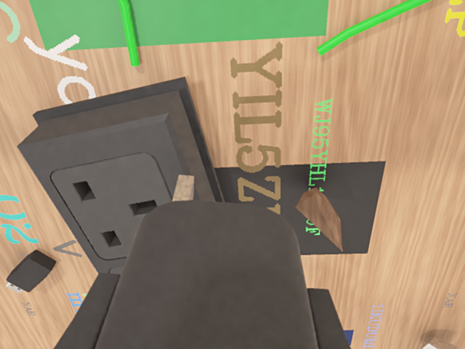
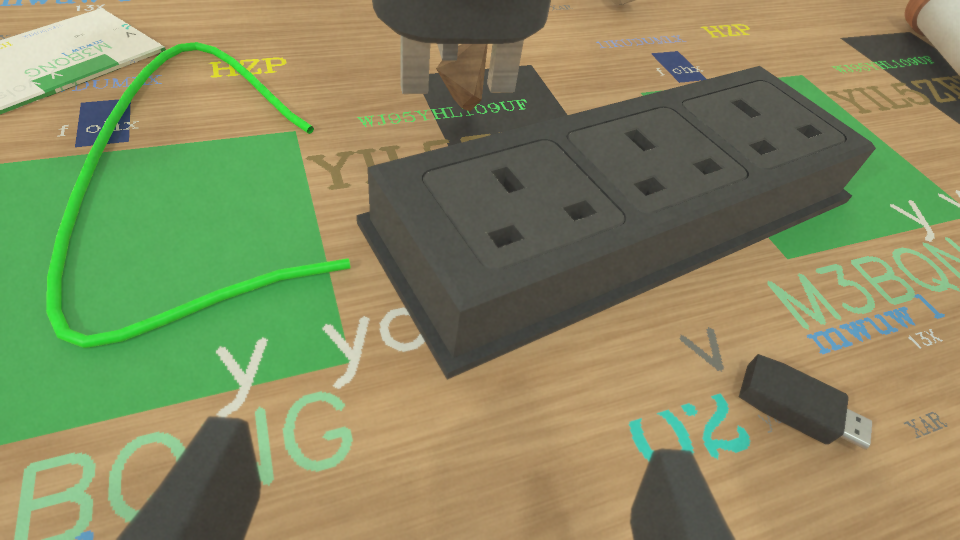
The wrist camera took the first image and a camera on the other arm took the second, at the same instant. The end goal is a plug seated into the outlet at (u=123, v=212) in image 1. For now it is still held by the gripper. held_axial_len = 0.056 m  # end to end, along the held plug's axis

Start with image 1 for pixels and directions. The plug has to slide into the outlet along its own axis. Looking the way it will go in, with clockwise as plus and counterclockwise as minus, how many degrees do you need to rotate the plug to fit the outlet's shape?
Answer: -18°
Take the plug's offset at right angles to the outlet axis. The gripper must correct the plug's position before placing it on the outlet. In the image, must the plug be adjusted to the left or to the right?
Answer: To the left
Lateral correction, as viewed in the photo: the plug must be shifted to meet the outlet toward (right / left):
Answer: Left
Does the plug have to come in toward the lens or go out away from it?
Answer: out
